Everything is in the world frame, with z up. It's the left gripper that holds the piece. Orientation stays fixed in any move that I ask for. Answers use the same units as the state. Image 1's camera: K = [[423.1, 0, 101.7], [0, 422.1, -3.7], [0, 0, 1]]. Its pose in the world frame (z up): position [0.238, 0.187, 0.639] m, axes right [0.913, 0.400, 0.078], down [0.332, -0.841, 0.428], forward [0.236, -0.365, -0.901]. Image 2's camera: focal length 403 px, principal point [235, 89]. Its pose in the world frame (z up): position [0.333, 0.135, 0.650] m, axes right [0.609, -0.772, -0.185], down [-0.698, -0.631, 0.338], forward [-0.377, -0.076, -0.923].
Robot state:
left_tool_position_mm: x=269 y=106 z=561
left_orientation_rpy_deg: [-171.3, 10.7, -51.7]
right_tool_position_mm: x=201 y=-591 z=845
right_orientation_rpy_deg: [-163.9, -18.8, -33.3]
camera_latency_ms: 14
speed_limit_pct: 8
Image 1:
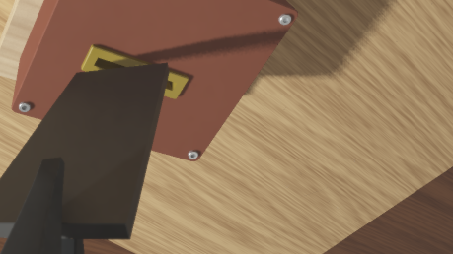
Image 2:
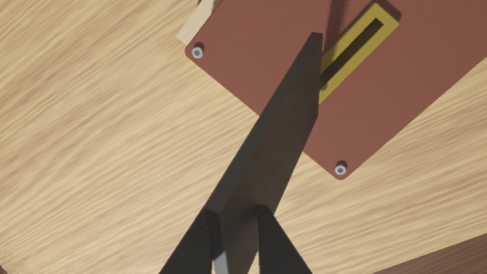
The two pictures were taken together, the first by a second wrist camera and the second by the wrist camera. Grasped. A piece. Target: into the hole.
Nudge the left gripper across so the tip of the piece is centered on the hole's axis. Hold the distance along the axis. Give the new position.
x=280 y=101 z=561
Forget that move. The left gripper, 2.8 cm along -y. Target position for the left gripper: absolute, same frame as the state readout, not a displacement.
x=269 y=78 z=561
